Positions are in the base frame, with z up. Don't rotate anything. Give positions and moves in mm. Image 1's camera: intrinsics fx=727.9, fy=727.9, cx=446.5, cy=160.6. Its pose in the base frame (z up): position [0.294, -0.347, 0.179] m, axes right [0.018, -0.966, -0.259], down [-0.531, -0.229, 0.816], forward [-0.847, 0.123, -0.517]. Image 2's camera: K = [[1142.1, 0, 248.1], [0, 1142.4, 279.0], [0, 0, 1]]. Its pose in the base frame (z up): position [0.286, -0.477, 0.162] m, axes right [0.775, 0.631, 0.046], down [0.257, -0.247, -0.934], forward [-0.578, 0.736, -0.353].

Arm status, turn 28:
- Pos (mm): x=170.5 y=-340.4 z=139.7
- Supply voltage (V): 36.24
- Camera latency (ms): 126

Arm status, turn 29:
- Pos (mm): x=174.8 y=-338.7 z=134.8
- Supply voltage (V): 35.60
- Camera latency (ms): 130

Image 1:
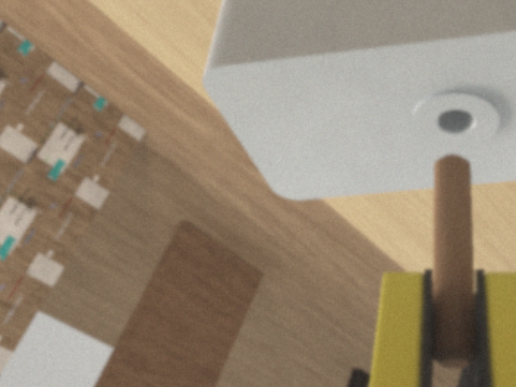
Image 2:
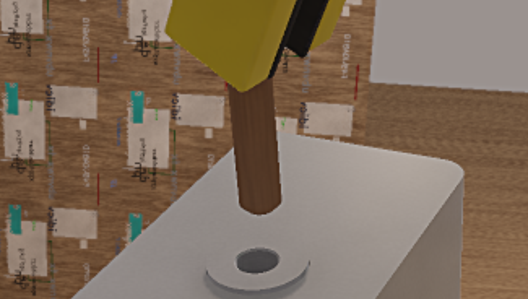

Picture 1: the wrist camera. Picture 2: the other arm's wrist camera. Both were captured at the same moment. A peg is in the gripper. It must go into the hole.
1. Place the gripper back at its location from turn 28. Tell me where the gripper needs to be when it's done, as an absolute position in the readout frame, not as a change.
x=170.5 y=-340.4 z=139.7

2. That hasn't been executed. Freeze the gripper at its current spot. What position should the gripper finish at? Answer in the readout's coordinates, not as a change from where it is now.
x=174.8 y=-338.7 z=134.8

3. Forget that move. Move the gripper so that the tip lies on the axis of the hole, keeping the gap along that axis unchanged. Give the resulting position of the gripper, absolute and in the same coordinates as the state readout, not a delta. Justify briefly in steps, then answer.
Now at x=174.8 y=-338.7 z=134.8
Move by x=-1.2 y=-0.8 z=-0.2
x: 174.8 - 1.2 = 173.6
y: -338.7 - 0.8 = -339.5
z: 134.8 - 0.2 = 134.6
Answer: x=173.6 y=-339.5 z=134.6
